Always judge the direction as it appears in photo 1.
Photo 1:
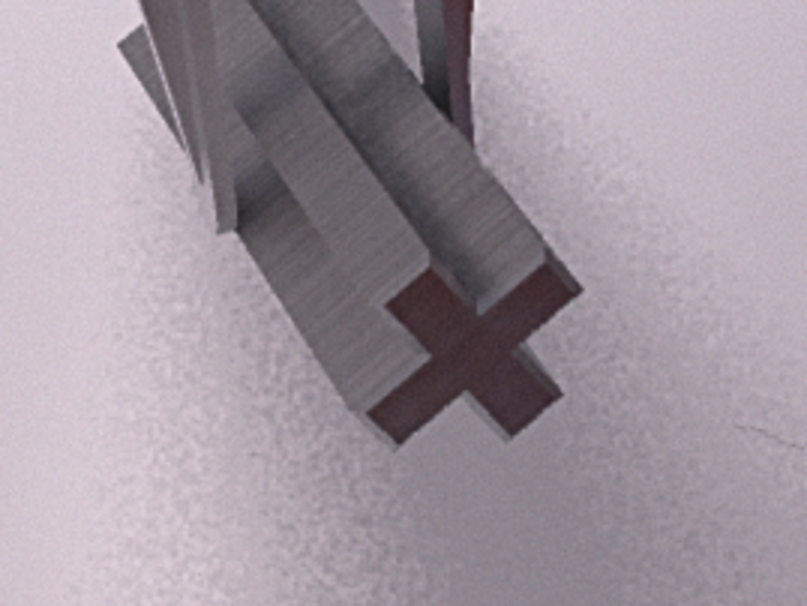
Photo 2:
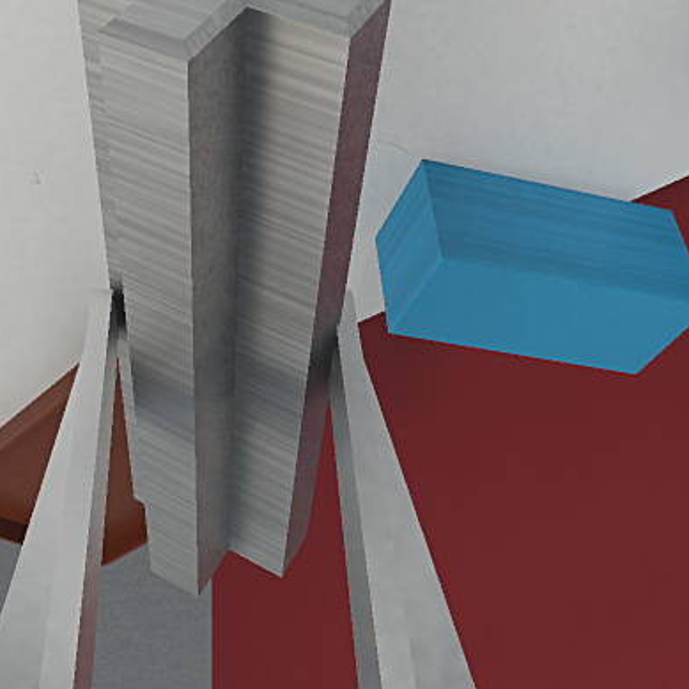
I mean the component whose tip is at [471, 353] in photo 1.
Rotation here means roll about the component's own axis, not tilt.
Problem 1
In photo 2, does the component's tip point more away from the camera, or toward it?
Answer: away
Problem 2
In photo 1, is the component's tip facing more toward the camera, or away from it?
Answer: toward
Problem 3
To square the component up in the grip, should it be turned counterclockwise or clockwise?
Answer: clockwise
